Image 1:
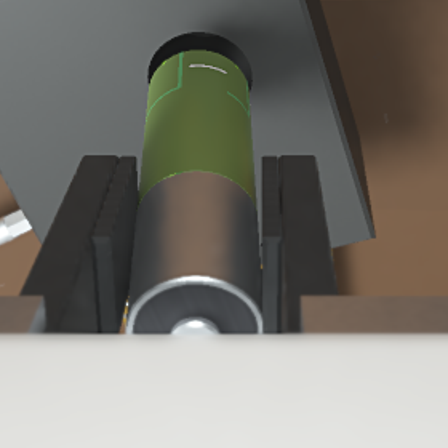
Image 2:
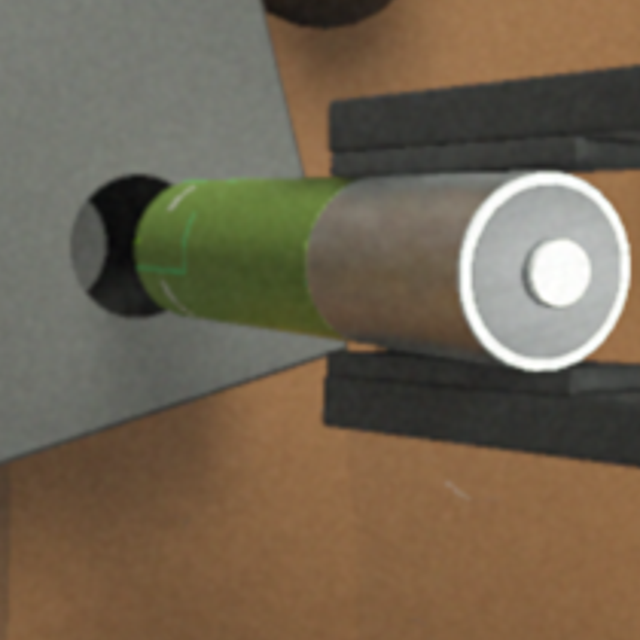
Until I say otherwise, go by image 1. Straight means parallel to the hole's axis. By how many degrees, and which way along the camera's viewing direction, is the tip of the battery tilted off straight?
3° away from the camera
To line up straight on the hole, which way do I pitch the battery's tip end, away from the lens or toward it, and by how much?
Toward the lens, 3°
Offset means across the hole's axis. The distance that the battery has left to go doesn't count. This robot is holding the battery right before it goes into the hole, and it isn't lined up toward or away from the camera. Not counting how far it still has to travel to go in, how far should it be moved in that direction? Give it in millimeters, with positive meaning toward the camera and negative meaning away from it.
-2.6 mm
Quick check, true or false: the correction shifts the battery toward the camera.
False
